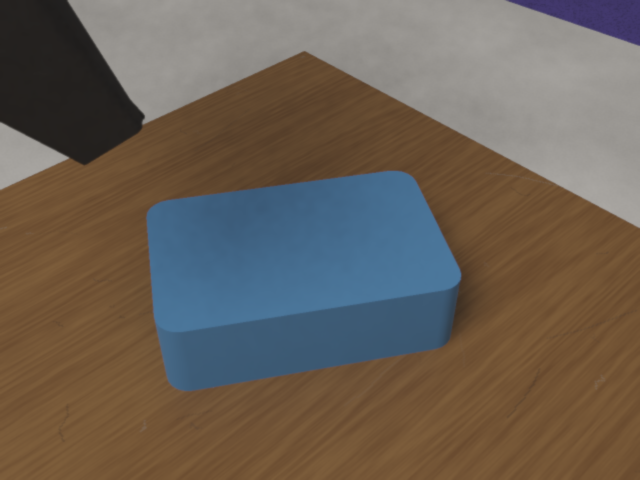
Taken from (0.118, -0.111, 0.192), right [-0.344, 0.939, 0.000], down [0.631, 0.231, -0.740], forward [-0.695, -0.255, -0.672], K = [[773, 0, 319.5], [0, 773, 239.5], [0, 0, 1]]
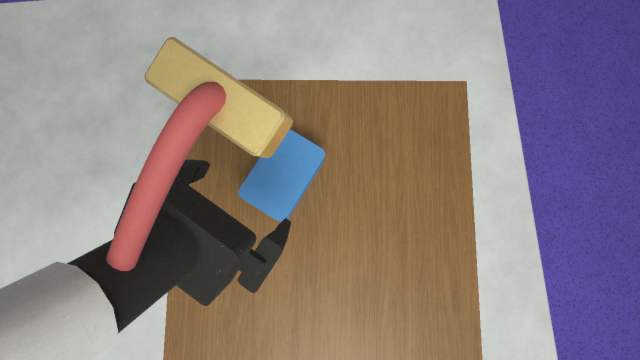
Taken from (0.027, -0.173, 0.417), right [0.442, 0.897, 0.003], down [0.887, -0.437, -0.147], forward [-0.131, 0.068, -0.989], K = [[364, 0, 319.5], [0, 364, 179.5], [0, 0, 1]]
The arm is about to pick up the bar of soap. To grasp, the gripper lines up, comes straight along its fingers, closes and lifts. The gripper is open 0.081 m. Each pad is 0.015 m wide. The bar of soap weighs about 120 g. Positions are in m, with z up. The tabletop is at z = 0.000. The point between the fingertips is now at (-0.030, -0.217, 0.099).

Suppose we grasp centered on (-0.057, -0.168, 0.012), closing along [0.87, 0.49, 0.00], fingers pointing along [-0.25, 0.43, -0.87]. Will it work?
Yes.
